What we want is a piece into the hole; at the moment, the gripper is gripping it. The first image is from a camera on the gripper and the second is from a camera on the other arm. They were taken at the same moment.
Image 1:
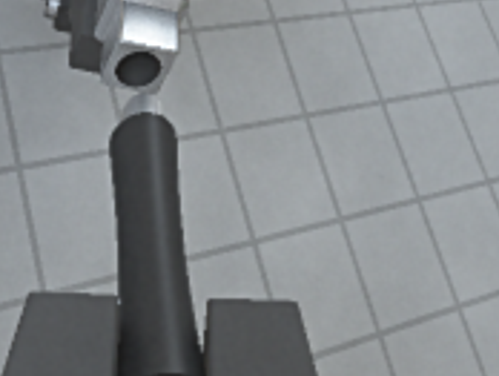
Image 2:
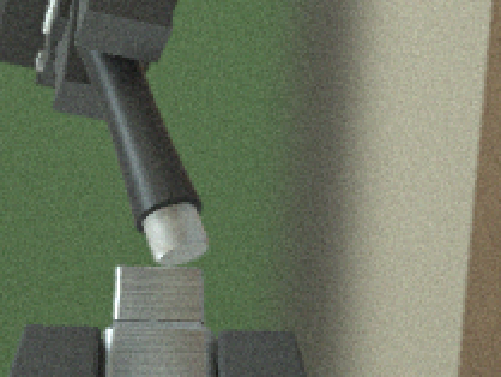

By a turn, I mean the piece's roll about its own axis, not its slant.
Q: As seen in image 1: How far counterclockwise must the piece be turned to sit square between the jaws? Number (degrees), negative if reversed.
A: 15

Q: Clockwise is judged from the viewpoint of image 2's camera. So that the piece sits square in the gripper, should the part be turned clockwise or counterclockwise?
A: Clockwise
